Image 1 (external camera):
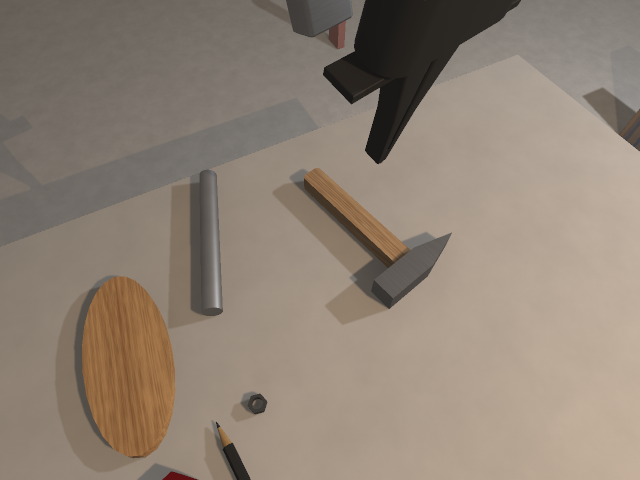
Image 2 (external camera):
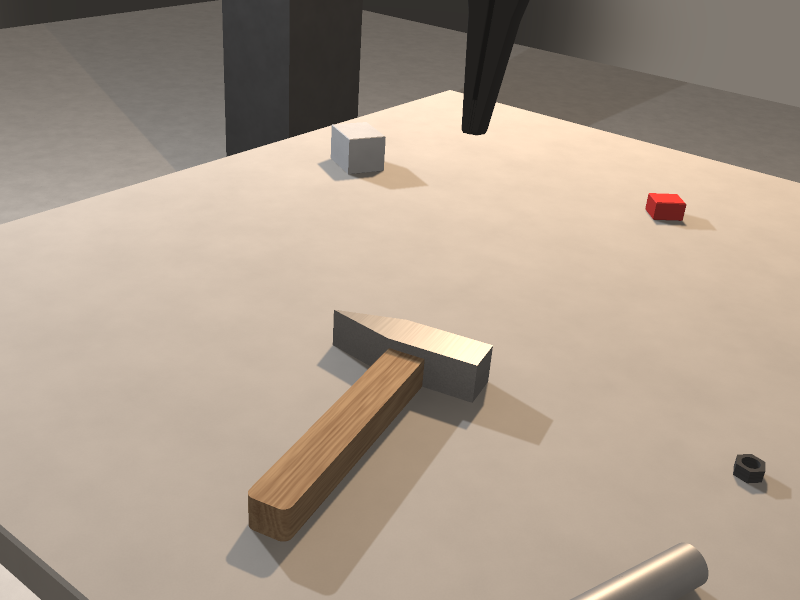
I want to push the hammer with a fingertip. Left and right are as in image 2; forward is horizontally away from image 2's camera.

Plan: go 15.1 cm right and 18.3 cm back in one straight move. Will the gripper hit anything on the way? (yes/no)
no
